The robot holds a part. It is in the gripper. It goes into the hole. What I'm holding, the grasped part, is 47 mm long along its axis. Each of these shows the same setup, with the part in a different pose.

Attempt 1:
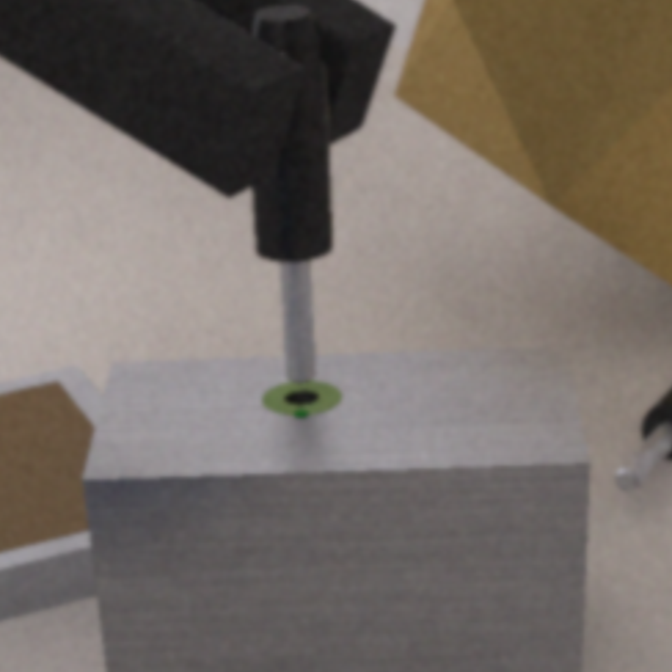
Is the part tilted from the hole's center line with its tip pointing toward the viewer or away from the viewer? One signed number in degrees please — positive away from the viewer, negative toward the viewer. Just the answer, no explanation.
0
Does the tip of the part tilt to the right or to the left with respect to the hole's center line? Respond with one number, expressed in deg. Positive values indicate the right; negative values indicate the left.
0
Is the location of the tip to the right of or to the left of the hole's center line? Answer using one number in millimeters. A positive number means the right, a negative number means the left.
0.0
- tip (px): (301, 379)
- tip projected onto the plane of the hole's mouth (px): (301, 398)
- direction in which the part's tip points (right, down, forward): [0.06, 0.84, 0.55]

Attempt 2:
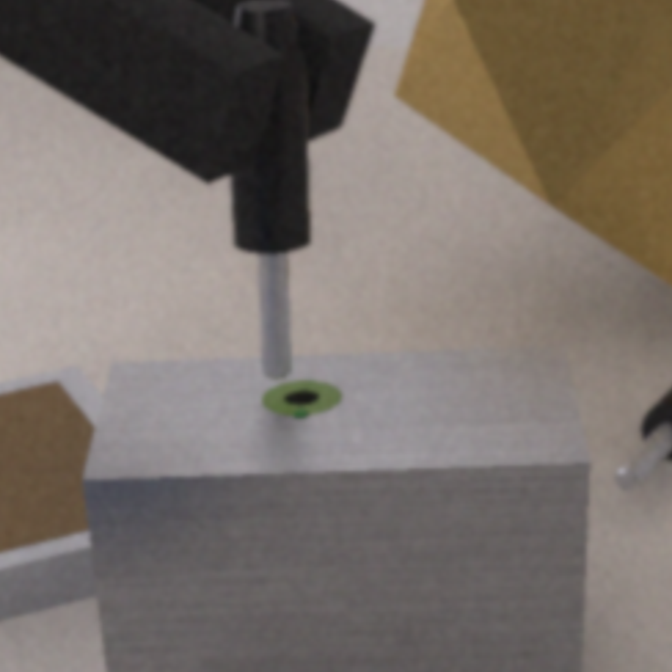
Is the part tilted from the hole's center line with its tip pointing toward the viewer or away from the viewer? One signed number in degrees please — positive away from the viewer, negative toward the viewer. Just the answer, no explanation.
-3
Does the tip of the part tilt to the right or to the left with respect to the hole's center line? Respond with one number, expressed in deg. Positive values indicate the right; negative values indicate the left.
-1
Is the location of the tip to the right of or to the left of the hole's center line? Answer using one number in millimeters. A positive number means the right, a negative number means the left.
-3.1
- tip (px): (277, 375)
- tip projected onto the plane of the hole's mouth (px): (278, 394)
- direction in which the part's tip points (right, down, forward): [0.04, 0.87, 0.50]

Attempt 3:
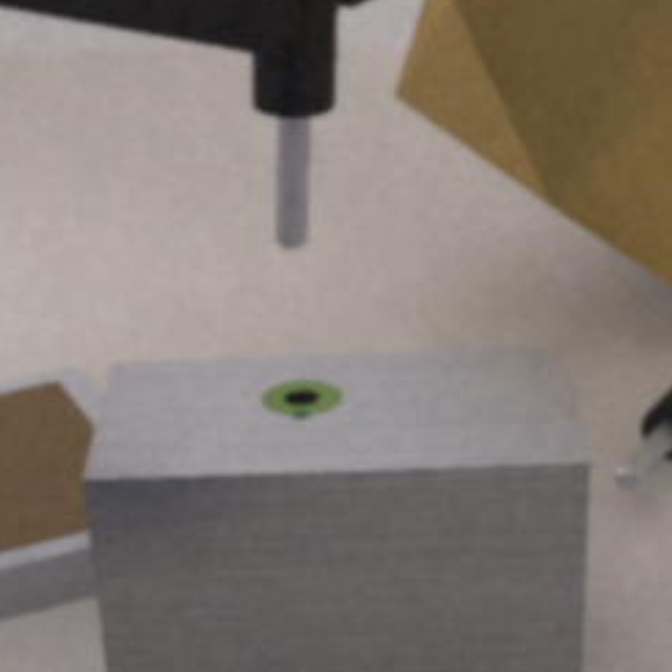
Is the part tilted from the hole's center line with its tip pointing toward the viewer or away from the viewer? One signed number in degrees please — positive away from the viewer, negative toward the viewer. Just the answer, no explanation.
+3
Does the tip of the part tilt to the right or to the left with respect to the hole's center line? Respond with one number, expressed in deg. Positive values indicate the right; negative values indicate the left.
-4
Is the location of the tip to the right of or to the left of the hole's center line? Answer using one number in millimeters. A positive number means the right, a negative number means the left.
-0.4
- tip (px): (291, 245)
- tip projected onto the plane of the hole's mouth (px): (299, 408)
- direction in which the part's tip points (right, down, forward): [0.00, 0.80, 0.59]
